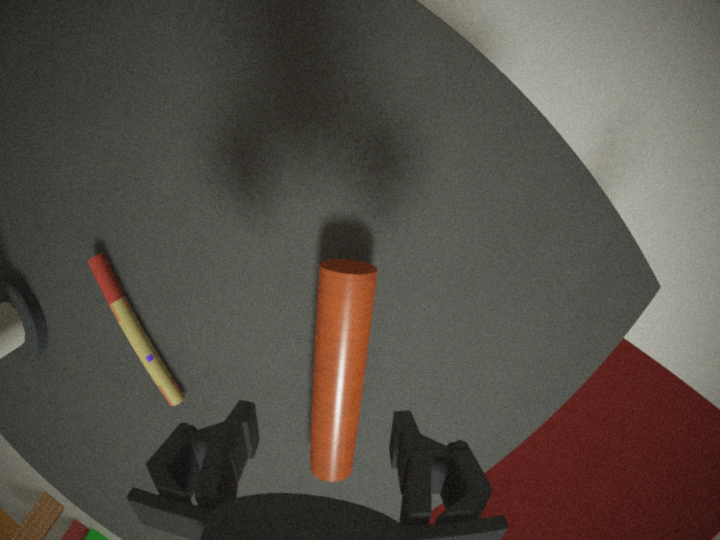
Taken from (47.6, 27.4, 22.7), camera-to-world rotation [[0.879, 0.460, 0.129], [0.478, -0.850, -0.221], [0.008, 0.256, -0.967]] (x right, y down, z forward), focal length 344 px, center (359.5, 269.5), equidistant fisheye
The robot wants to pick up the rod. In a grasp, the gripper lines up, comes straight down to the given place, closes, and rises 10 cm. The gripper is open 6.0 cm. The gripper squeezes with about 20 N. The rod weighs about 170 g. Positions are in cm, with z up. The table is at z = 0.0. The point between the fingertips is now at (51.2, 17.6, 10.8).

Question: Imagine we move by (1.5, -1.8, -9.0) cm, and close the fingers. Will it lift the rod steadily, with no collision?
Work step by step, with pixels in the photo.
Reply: Open fingertips: (299, 366) and (385, 370)
Their height above the table: 1.8 cm
Way in: clear.
The fingers overlap it by 1.8 cm from their tips.
Width at the pads: 3.6 cm
Once gripped, the pads press on it about 5° from head-on.
Weight: about 170 g
Center of mass: (338, 384), 1.3 cm horizontally from the middle of where it's gripped
The pads can hold that.
Answer: Yes

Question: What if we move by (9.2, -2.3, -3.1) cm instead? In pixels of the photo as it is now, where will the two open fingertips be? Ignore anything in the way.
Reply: (398, 467) and (488, 462)

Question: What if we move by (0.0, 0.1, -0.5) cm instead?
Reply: (261, 413) and (391, 420)
